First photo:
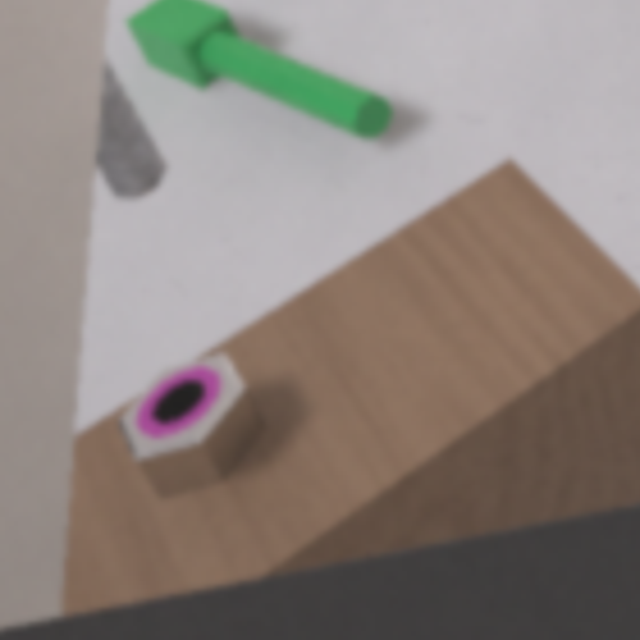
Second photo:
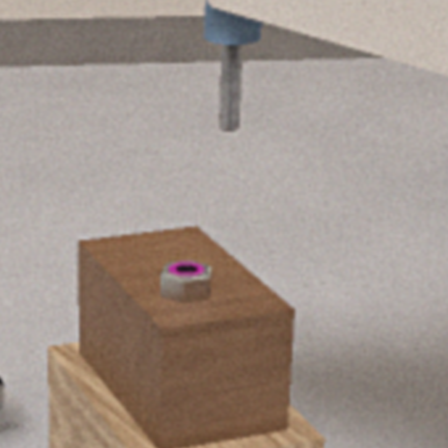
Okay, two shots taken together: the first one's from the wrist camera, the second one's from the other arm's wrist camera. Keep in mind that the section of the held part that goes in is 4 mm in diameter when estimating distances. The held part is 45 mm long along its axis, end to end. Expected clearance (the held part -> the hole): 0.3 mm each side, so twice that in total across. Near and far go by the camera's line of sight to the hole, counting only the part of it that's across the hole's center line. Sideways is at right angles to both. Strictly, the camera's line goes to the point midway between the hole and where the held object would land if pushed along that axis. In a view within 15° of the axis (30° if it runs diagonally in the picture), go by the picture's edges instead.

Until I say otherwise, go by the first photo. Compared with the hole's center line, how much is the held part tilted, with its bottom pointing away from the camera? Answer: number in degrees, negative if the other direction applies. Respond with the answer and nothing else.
0

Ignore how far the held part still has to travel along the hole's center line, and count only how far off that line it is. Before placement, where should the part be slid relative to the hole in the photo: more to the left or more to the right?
It should be slid more to the left.

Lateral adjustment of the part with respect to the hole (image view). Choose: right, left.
Left

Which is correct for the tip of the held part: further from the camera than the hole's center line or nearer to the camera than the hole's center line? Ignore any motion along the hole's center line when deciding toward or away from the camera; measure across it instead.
Nearer

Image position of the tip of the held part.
(143, 184)

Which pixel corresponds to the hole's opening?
(179, 401)

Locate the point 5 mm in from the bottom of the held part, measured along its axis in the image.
(112, 131)

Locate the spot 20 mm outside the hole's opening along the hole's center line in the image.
(69, 220)

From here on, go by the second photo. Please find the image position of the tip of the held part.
(229, 129)

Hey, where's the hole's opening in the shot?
(186, 269)

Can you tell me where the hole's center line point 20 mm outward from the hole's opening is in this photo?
(189, 172)

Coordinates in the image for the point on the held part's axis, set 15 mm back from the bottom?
(231, 53)

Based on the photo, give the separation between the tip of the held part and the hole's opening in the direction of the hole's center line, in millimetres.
26 mm

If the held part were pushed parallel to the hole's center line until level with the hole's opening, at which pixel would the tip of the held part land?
(224, 252)

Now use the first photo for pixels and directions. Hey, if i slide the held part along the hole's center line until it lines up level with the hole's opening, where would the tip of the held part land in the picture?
(284, 431)
